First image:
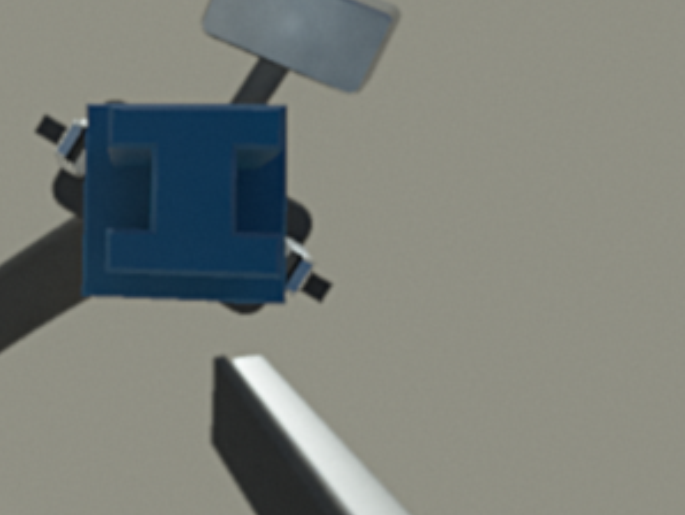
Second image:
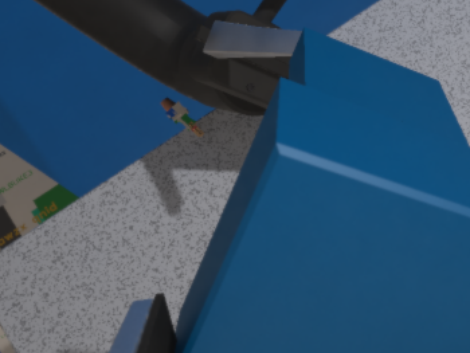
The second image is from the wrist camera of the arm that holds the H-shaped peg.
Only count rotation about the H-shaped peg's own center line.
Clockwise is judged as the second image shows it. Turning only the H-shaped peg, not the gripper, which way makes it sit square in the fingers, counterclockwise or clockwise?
counterclockwise
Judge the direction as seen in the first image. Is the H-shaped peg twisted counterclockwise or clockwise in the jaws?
counterclockwise
